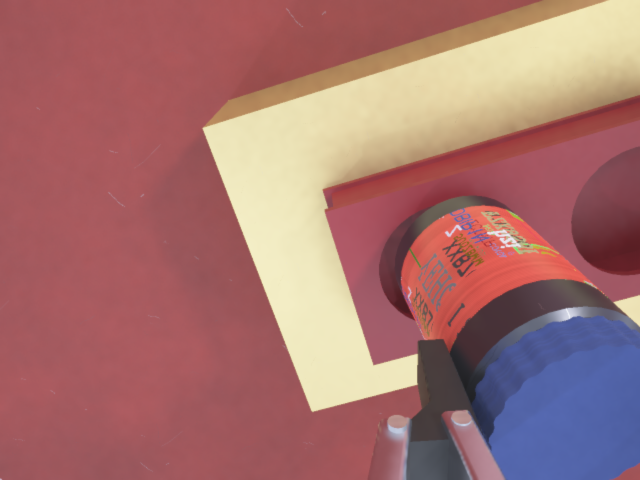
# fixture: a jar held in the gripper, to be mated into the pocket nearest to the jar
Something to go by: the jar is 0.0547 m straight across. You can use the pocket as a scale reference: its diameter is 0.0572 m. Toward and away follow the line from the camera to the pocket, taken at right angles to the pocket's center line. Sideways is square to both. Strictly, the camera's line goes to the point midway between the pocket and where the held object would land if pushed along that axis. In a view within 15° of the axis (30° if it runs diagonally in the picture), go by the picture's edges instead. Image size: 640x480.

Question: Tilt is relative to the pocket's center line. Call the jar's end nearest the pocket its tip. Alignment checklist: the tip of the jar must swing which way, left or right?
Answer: right

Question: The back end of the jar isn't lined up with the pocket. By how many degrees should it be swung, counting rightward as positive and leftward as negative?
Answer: -3°

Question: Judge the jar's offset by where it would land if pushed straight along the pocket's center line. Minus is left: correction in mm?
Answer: -6.8 mm

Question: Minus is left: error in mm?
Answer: 6.8 mm

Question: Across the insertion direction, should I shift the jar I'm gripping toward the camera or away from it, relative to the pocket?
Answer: I should shift it away from the camera.

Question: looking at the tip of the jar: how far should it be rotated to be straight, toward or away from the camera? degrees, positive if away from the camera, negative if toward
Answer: +7°

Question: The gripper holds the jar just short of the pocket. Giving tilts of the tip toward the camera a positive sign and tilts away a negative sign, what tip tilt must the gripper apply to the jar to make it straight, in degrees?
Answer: -7°
